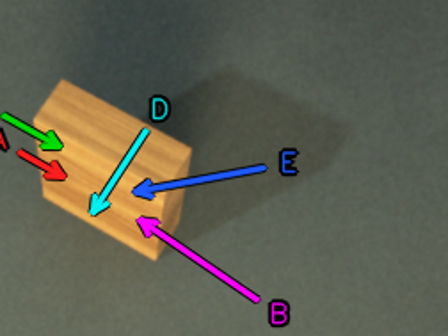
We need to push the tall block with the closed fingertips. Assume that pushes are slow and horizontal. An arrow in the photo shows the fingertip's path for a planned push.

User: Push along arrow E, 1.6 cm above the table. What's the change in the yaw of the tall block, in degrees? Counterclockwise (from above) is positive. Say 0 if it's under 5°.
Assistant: -16
